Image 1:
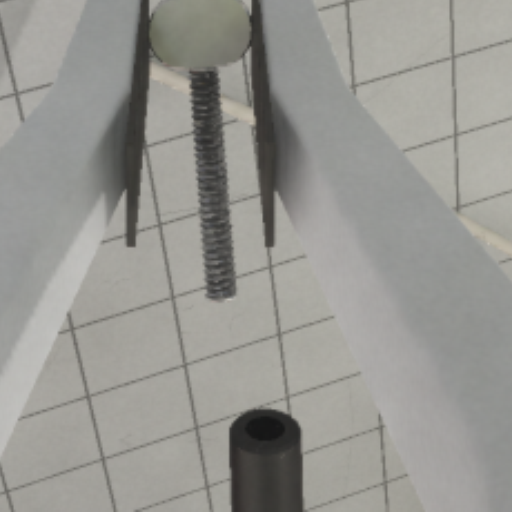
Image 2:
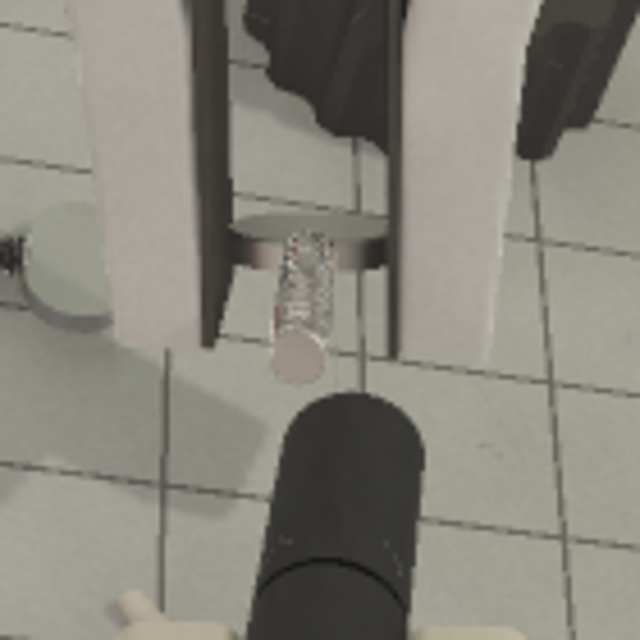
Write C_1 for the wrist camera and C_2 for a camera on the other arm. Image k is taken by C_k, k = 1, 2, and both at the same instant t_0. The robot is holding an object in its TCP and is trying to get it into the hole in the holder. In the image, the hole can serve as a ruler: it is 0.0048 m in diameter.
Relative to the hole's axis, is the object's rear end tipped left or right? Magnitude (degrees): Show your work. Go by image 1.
Tip at (221, 297)
30 mm back along its center line: (201, 43)
If it were straight, that would be at (214, 53)
The difference has a component of 13.3 px left
At about 8.31 px/mm, that's 13.3 / 8.31 = 1.6 mm
Its rear end leans asin(1.6 / 30) = 3° that way, so its tip points right
Final answer: 3° left

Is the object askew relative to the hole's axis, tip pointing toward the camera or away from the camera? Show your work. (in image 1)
If it were straight, the object would be seen about 62° from end-on
It's seen about 72° from end-on
Its rear end leans 72 - 62 = 10° away from the camera, so its tip points toward the camera
Final answer: toward

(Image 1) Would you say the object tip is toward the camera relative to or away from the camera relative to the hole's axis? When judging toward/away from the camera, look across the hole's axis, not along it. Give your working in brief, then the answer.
Image 1: tip at (221, 297), hole at (265, 428)
Image 2: tip at (297, 358), hole at (353, 452)
Let g be the gap along the axis, d the offset away from image 1's camera, and s the offset to the right in image 1
s ≈ -4.7 mm
In image 1 it looks 13.8 mm out along the axis: 0.84 g + 0.54 d + 0.01 s = 13.8
In image 2 it looks 5.6 mm out along the axis: 0.47 g - 0.87 d + 0.12 s = 5.6
Solving: g = 15.6 mm, d = 1.4 mm
Final answer: away
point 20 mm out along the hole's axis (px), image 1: (260, 267)
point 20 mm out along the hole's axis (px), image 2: (373, 312)
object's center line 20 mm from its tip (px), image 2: (307, 280)
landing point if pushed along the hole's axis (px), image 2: (276, 471)
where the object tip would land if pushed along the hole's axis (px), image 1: (225, 422)

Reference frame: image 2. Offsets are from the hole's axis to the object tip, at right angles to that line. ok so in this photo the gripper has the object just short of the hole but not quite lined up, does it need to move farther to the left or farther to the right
farther to the right

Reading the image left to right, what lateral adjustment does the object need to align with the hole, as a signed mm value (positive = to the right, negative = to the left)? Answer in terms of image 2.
+4.4 mm
